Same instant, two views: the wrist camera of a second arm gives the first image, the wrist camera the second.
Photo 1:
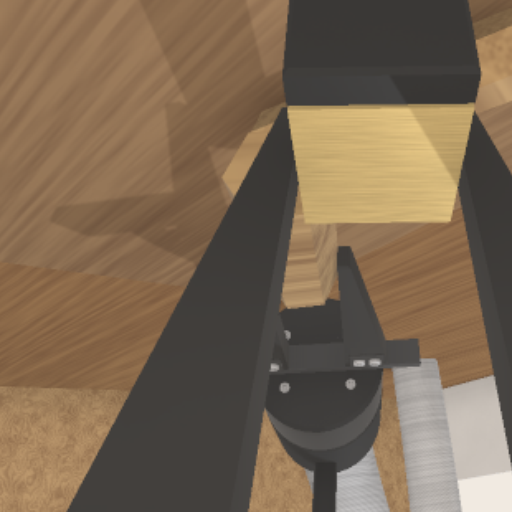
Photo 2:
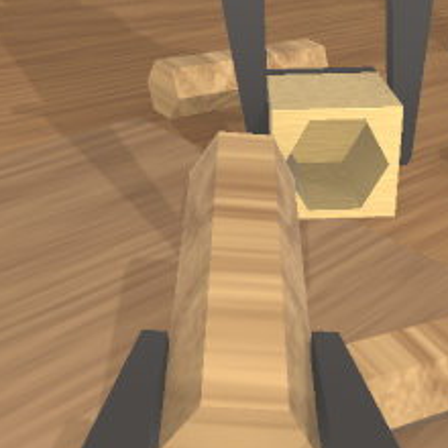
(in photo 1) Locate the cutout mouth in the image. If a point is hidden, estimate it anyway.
(376, 170)
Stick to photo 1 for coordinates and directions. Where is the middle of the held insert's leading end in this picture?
(277, 171)
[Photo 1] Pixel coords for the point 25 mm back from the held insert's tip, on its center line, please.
(285, 205)
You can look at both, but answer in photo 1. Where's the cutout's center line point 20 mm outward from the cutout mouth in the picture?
(375, 208)
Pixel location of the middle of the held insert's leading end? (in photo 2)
(242, 175)
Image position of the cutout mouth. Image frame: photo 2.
(335, 165)
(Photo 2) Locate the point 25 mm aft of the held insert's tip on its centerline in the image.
(241, 222)
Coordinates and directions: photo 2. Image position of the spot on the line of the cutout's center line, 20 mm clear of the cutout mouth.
(344, 190)
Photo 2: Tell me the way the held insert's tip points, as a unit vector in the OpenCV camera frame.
[0.00, -0.64, 0.77]
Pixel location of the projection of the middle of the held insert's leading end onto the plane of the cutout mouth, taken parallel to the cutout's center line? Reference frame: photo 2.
(242, 173)
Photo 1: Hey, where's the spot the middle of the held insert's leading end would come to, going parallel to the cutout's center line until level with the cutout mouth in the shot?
(276, 167)
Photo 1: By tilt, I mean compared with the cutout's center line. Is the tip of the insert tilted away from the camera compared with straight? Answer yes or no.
no
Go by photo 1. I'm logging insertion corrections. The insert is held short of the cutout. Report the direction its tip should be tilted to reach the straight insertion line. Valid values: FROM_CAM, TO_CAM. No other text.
FROM_CAM
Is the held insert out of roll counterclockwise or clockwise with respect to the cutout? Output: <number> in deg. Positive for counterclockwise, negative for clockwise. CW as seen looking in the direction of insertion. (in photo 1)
-6
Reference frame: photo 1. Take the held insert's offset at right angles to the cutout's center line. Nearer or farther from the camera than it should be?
farther
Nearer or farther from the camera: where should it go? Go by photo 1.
nearer
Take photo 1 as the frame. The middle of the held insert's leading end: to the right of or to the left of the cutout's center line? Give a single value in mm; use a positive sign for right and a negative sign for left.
-27
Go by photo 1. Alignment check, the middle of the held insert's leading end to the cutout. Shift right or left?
right
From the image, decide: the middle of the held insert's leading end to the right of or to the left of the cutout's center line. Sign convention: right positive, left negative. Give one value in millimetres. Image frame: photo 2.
-27
